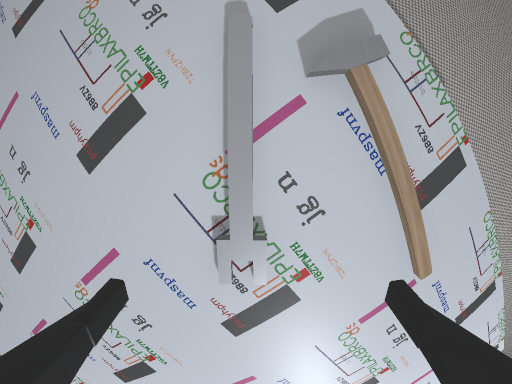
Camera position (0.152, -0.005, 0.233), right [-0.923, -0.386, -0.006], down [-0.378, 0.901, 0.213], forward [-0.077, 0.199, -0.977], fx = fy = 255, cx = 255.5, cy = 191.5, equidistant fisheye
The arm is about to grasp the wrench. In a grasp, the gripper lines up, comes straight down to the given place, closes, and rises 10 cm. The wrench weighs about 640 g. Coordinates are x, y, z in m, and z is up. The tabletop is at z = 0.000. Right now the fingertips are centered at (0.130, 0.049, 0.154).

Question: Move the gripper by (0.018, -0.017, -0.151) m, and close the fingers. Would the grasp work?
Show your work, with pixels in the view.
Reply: Open fingertips: (189, 177) and (303, 177)
Their height above the table: 0.003 m
Way in: clear.
The fingers overlap it by 0.009 m from their tips.
Width at the pads: 0.021 m
Once gripped, the pads press on it head-on.
Weight: about 640 g
Center of mass: (240, 166), 0.010 m horizontally from the middle of where it's gripped
The pads can hold that.
Answer: Yes

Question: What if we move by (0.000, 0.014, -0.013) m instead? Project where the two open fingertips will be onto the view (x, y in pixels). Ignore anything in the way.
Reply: (134, 296) and (359, 299)

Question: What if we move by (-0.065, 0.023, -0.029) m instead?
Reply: (254, 333) and (419, 315)

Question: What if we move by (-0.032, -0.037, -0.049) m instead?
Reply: (240, 208) and (418, 206)

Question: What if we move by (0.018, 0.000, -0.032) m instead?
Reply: (124, 242) and (330, 246)

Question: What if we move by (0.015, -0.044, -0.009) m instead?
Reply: (125, 172) and (401, 173)

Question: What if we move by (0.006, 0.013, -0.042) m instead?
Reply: (146, 263) and (333, 266)

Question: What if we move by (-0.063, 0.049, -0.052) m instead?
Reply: (237, 334) and (382, 323)

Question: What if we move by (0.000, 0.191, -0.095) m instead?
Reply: (143, 363) and (237, 374)
